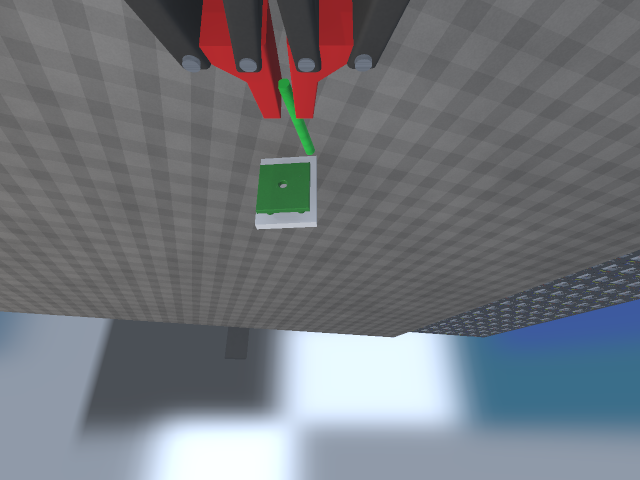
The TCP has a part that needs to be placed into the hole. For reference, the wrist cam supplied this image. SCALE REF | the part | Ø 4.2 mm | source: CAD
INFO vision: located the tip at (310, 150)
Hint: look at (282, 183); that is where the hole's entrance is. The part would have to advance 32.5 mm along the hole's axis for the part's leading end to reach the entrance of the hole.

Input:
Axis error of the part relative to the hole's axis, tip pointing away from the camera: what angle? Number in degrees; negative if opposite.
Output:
5
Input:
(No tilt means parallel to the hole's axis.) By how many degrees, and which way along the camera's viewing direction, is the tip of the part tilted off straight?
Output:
5° away from the camera
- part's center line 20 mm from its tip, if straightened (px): (304, 115)
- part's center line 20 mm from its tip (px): (298, 120)
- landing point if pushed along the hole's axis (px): (317, 193)
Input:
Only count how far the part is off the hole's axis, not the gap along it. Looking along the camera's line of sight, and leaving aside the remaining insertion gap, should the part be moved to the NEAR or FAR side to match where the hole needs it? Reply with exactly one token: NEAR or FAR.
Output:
FAR
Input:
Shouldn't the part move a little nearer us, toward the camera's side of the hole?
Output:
No
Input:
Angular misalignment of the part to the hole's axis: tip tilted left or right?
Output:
right
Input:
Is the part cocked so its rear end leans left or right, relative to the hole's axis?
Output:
left
